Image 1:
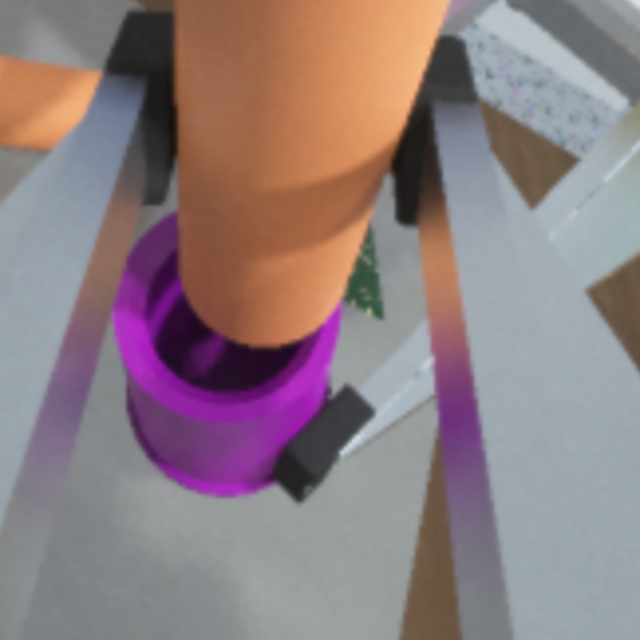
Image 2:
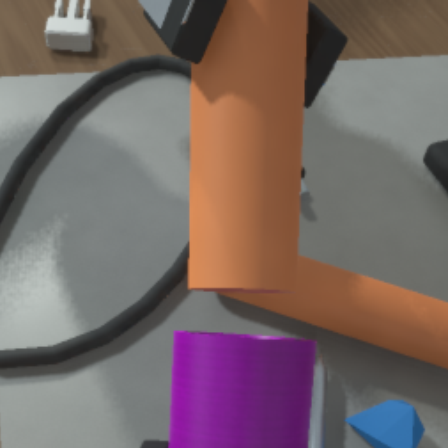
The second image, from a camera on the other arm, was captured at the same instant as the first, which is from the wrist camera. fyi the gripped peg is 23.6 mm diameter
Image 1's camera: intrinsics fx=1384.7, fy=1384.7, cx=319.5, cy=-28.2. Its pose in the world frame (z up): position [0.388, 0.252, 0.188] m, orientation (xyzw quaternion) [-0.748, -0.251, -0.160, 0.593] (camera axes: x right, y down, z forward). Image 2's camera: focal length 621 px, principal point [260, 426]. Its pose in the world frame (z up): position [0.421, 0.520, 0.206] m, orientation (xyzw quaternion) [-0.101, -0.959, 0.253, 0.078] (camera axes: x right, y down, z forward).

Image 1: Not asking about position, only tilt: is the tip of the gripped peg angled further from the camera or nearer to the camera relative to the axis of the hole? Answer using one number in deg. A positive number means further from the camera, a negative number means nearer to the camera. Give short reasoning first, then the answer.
If it were straight, the gripped peg would be seen about 18° from end-on
It's seen about 17° from end-on
Its back end leans 18 - 17 = 1° nearer to the camera, so its tip points further from the camera
Final answer: 1

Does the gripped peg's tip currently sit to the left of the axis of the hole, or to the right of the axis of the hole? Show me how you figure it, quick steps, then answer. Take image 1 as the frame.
Tip at [264, 261], hole at [227, 305]
Gap along the axis ≈ 9.8 mm
Pushed straight in, it lands at [263, 282]
Its miss has a component of 34.8 px to the right
Scale that way ≈ 6.92 px/mm
Offset = 34.8 / 6.92 = 5.0 mm
Final answer: Right
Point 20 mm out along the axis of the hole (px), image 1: [227, 261]
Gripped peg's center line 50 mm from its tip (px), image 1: [287, 125]
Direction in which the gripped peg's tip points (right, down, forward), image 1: [-0.08, 0.47, 0.88]
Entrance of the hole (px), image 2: [245, 335]
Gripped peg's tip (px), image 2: [242, 290]
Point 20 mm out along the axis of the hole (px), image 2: [251, 246]
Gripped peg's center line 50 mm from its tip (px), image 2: [249, 40]
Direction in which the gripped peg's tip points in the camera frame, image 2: [-0.03, 0.98, 0.17]
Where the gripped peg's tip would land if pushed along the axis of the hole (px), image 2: [240, 336]

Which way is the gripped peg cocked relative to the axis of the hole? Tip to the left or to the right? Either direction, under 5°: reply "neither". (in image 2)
neither

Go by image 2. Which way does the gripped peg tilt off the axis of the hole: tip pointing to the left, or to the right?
Right
